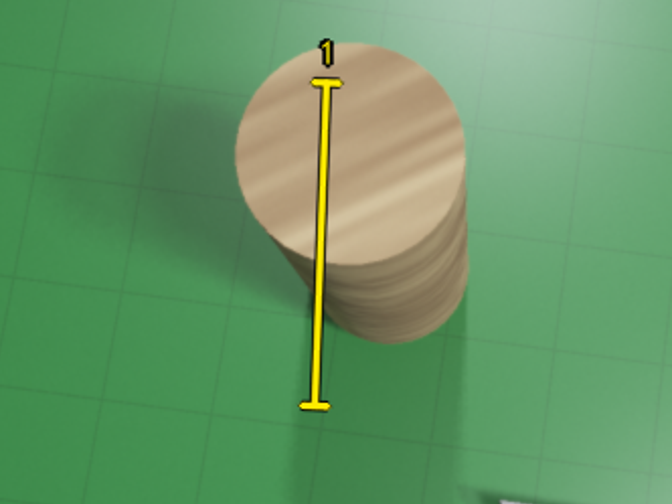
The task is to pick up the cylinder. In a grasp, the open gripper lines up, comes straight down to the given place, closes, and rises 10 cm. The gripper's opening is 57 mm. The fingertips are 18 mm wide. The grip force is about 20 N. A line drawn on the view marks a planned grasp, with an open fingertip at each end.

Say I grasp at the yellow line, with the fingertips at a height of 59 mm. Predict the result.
It's held firmly, and lifts cleanly.
